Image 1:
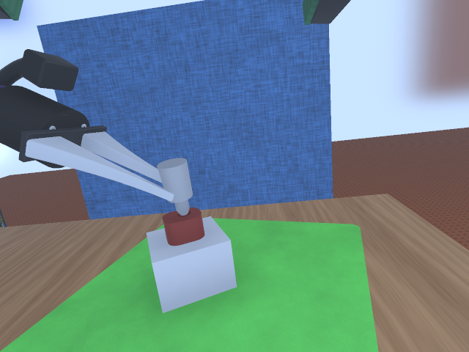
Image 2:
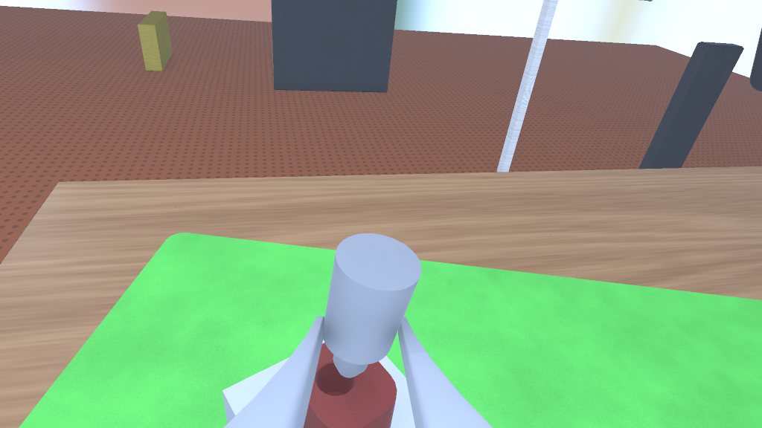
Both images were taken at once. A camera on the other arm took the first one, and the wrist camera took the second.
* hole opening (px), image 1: [183, 213]
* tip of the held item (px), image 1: [184, 213]
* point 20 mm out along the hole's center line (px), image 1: [180, 192]
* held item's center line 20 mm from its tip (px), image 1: [179, 192]
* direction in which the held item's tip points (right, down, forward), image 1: [0.14, 0.92, 0.37]
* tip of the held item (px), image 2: [348, 368]
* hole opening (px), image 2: [335, 377]
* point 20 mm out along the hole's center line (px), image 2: [338, 336]
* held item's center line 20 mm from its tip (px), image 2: [359, 327]
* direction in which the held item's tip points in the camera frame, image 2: [-0.22, 0.82, 0.53]
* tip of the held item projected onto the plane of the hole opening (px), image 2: [347, 372]
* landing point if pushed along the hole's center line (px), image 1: [184, 215]

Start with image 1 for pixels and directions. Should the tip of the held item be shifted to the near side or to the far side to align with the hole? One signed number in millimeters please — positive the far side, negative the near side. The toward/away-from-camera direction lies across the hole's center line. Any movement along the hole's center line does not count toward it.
+4.4

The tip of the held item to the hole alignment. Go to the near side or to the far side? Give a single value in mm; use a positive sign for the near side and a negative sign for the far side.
-4.4

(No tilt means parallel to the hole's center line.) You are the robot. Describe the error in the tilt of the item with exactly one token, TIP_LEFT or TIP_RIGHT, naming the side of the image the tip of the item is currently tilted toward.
TIP_RIGHT

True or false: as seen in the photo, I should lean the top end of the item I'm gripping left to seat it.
False

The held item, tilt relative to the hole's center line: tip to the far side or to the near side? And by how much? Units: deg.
6° to the far side
